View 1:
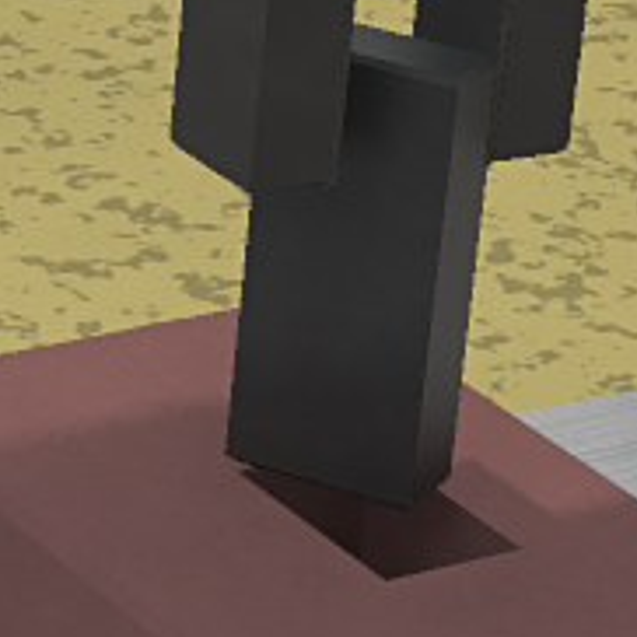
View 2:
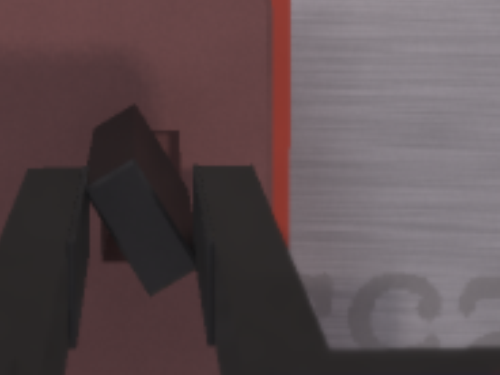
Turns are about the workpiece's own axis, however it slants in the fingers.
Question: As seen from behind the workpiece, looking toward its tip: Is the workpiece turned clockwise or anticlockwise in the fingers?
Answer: Anticlockwise
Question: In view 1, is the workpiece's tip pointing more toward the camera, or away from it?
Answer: Away
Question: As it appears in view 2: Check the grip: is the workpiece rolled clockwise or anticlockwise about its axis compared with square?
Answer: Anticlockwise
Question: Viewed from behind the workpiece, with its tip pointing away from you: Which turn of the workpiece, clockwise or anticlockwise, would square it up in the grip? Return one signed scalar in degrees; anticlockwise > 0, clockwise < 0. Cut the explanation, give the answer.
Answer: -31
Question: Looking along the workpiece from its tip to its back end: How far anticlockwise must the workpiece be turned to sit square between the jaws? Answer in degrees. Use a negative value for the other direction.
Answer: 31
